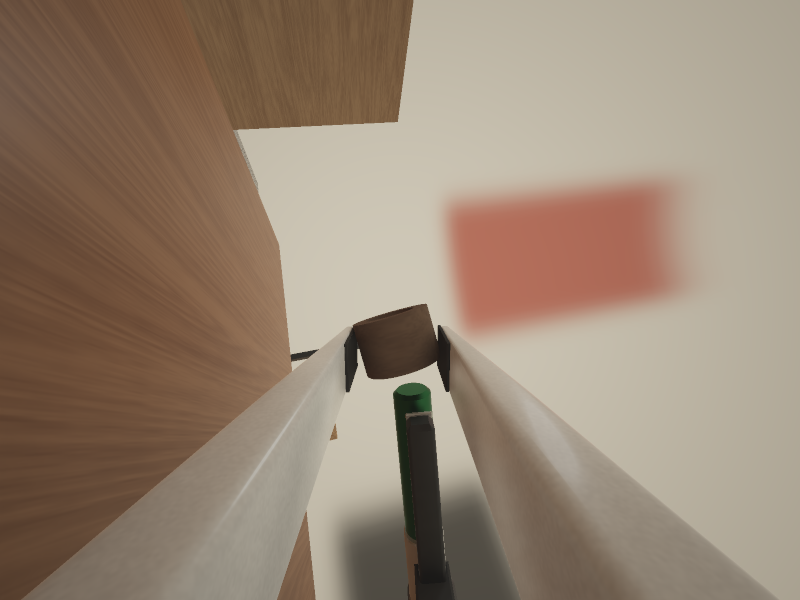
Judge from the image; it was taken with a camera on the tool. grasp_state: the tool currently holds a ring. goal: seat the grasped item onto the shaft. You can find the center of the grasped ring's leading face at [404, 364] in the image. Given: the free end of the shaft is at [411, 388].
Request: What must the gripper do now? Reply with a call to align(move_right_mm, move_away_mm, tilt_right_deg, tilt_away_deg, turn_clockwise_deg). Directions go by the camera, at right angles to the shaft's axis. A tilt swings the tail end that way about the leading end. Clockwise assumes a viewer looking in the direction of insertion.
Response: align(2.1, 10.5, 11, -5, 0)
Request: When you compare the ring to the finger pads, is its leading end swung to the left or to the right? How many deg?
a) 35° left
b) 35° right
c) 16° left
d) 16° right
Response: d
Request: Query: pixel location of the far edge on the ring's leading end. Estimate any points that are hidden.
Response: [404, 356]
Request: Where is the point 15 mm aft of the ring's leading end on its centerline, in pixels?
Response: [394, 329]
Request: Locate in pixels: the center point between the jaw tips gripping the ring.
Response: [397, 345]
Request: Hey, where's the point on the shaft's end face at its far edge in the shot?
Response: [410, 382]
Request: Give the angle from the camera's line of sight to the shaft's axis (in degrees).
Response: 67°
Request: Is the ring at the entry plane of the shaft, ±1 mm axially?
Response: No
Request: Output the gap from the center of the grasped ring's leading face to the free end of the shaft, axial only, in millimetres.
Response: 15 mm
